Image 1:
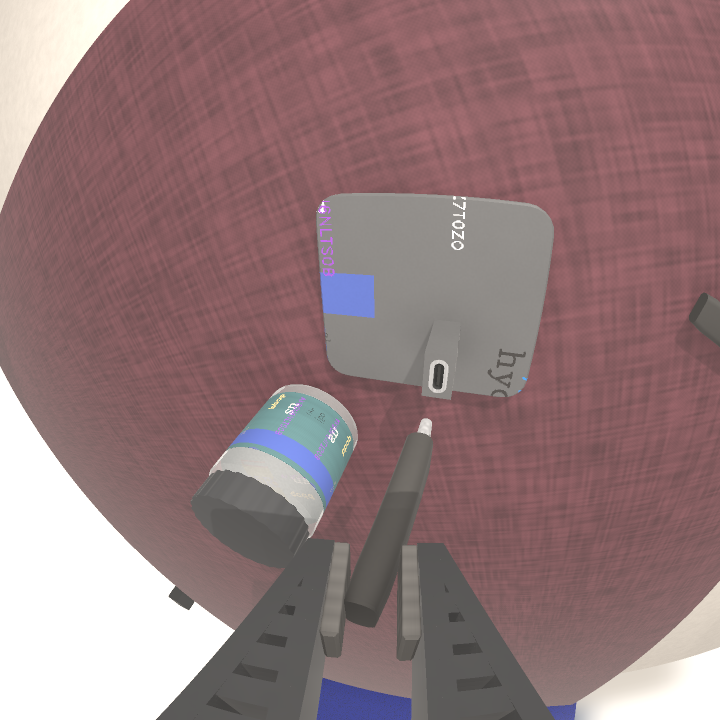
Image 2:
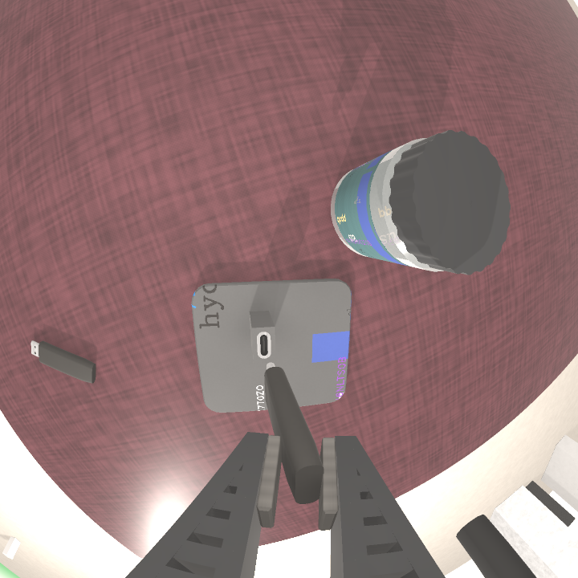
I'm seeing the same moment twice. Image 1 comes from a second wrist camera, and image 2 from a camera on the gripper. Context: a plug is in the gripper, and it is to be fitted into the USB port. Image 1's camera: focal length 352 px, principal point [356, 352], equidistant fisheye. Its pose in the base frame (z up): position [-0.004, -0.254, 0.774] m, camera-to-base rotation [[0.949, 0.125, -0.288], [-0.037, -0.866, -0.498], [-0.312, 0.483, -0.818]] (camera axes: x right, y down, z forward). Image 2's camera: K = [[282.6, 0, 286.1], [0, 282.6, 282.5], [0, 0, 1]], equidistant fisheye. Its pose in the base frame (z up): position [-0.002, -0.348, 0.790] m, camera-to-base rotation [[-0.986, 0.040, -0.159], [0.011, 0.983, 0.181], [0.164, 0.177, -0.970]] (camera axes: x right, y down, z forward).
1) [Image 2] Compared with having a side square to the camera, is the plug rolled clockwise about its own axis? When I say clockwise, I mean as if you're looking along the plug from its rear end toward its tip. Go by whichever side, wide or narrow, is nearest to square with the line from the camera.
yes
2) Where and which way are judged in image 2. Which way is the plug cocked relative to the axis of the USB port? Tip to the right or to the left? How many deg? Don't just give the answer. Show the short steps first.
Tip at [270, 374]
30 mm back along its center line: [292, 440]
If it were straight, that would be at [287, 441]
The difference has a component of 5.1 px to the right
At about 4.86 px/mm, that's 5.1 / 4.86 = 1.0 mm
Its rear end leans asin(1.0 / 30) = 2° that way, so its tip points to the left
Answer: left, 2°
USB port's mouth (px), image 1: [438, 376]
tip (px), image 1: [425, 431]
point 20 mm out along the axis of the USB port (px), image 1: [427, 424]
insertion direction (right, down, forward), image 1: [0.31, -0.48, 0.82]
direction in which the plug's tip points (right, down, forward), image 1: [0.35, -0.48, 0.81]
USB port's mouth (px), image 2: [264, 345]
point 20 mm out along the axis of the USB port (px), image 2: [269, 370]
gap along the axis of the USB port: 22.6 mm
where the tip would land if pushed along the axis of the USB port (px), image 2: [263, 345]
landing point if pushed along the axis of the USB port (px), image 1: [438, 376]
